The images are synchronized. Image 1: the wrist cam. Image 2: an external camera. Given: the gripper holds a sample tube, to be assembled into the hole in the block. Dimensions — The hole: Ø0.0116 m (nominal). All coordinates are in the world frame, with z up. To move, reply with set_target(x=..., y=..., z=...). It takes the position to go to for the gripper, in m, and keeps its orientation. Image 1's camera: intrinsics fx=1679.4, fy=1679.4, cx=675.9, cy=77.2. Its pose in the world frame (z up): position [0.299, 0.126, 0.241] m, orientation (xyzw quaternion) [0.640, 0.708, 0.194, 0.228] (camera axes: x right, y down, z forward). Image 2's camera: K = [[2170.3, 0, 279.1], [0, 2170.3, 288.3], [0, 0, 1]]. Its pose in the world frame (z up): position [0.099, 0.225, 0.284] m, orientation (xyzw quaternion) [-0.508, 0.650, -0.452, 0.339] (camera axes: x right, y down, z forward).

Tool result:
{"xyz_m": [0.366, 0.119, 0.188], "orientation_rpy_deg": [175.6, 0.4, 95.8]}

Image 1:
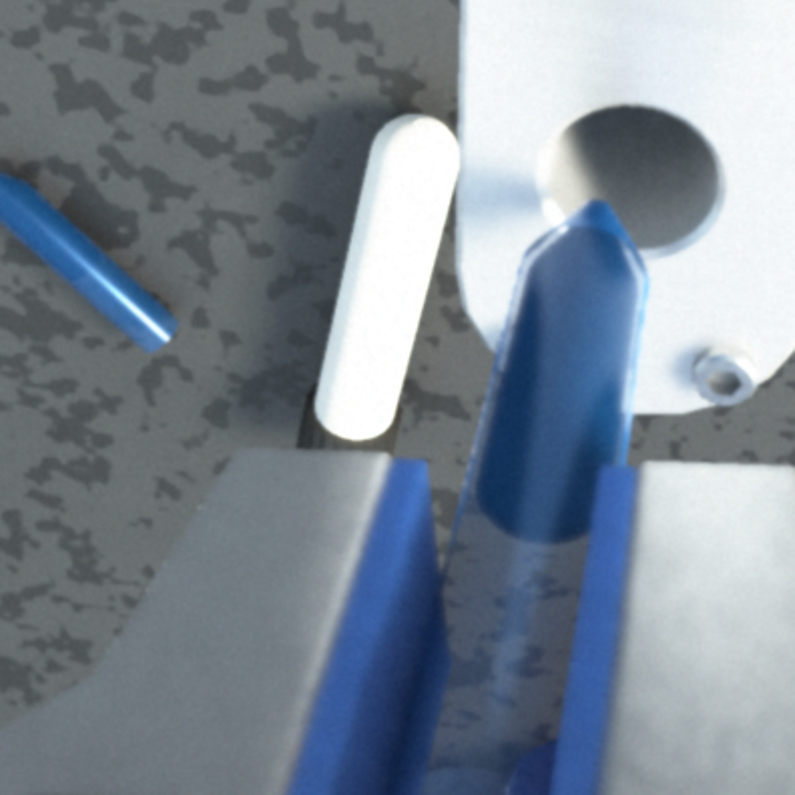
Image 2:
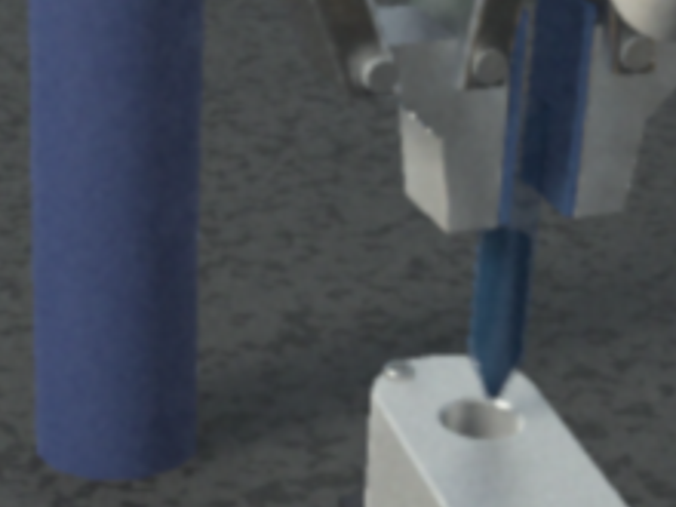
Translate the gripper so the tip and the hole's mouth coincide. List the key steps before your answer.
Now at [0.366, 0.119, 0.188]
Move by [-0.001, 0.002, -0.002]
x: 0.366 - 0.001 = 0.365
y: 0.119 + 0.002 = 0.121
z: 0.188 - 0.002 = 0.186
=> set_target(x=0.365, y=0.121, z=0.186)
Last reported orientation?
[175.6, 0.4, 95.8]
